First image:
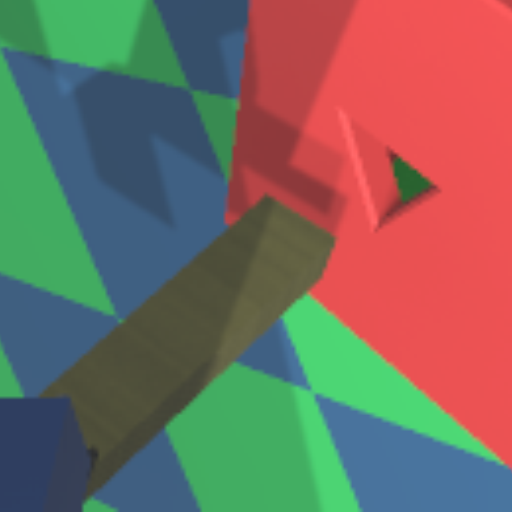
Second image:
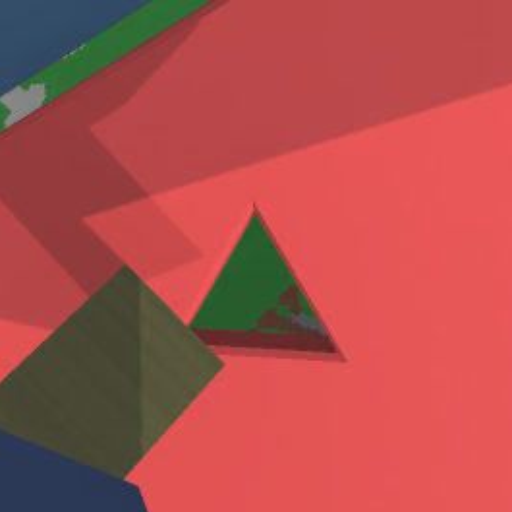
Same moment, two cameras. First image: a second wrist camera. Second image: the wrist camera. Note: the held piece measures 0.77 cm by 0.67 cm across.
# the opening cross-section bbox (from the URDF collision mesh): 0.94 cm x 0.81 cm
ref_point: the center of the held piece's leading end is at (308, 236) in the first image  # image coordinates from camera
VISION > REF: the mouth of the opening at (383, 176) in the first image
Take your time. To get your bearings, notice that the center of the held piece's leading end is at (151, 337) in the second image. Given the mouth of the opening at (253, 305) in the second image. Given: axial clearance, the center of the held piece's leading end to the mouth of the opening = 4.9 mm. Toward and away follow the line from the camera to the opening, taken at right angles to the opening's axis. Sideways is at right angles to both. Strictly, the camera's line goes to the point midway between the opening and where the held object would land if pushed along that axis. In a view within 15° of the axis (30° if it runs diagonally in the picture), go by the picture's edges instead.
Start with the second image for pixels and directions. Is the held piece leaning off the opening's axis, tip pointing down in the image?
no
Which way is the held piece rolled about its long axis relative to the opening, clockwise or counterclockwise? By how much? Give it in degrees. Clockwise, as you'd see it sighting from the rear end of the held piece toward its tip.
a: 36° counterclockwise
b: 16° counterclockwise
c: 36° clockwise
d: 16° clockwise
b
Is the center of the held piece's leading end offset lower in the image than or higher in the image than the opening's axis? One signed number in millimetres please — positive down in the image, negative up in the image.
+0.7
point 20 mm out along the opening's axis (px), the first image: (159, 352)
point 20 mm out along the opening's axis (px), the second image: (152, 452)
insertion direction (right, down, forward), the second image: [0.37, -0.46, 0.81]
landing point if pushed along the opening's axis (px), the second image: (176, 306)
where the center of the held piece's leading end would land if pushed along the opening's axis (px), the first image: (357, 197)
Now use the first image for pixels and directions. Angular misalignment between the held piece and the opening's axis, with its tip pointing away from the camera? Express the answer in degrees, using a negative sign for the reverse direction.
-9
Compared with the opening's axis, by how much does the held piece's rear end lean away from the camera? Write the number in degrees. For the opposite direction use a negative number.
+9
